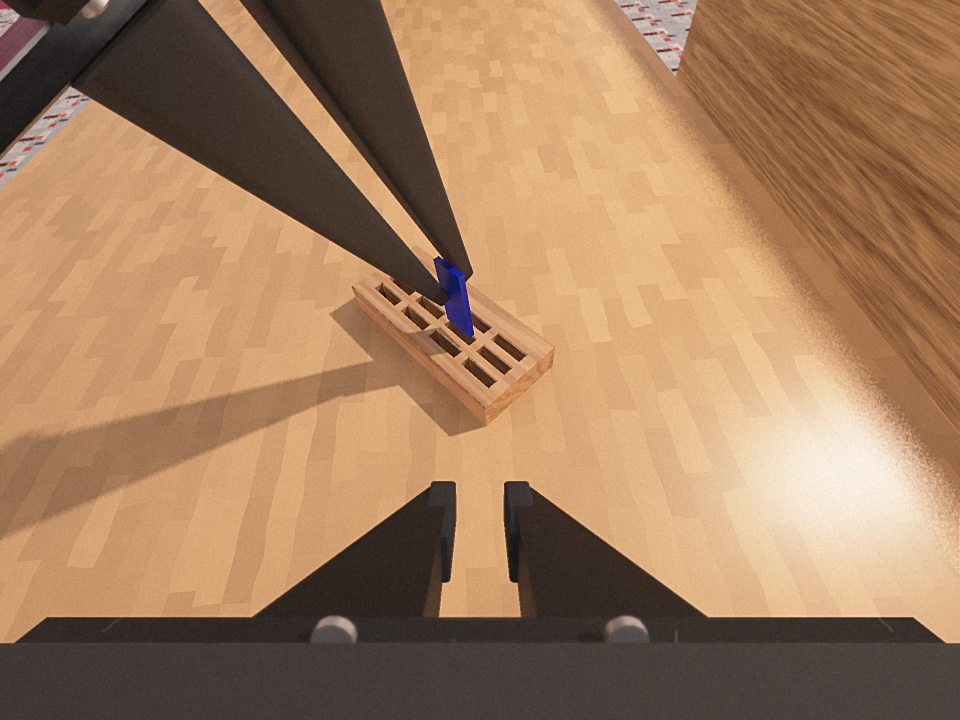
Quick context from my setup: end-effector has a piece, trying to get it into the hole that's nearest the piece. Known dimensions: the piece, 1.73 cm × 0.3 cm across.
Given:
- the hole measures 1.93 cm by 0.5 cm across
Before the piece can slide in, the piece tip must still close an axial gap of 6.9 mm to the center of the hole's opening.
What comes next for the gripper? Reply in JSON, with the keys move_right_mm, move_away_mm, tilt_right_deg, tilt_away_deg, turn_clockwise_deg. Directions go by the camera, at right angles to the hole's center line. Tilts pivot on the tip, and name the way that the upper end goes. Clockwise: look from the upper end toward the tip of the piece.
{"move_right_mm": -0.9, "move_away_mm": 2.9, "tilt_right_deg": 1, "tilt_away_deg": -2, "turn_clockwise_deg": -3}
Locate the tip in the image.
(460, 326)
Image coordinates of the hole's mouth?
(459, 331)
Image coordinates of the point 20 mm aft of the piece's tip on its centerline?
(454, 298)
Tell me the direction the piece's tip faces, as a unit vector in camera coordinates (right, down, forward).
[0.09, 0.58, 0.81]
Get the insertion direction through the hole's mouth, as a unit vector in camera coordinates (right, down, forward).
[0.07, 0.56, 0.83]
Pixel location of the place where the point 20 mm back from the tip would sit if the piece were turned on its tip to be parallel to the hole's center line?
(455, 299)
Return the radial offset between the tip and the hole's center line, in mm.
3
